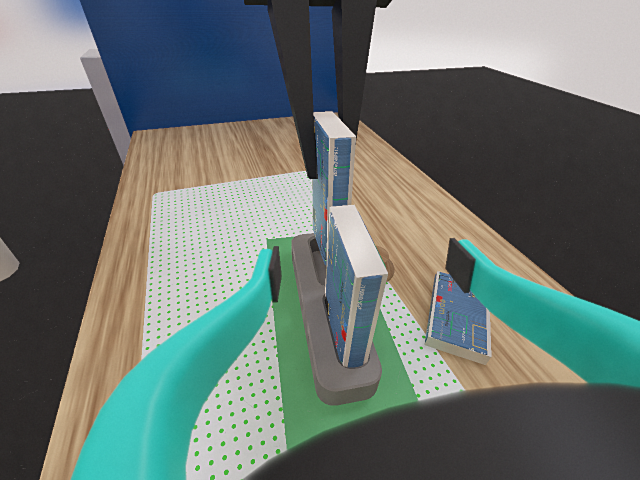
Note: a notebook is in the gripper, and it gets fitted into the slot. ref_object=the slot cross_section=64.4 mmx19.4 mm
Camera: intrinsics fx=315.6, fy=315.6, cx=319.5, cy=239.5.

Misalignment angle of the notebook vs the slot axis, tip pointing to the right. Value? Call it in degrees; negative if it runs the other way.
+1.4
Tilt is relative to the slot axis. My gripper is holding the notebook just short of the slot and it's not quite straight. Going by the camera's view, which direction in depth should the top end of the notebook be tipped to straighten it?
Toward the camera
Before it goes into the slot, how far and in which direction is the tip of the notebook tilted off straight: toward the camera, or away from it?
4.3° toward the camera
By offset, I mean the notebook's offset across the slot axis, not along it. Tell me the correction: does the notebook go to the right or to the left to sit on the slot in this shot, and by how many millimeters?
To the left, 2.7 millimeters
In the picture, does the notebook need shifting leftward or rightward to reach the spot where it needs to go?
It needs shifting leftward.
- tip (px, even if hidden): [328, 245]
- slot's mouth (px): [324, 258]
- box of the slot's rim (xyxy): [309, 236, 341, 284]
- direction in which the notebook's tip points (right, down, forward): [-0.01, 0.81, 0.58]
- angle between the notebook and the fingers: 21.7°
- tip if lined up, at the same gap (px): [325, 245]
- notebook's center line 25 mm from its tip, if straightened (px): [329, 222]
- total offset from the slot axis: 0.0027 m
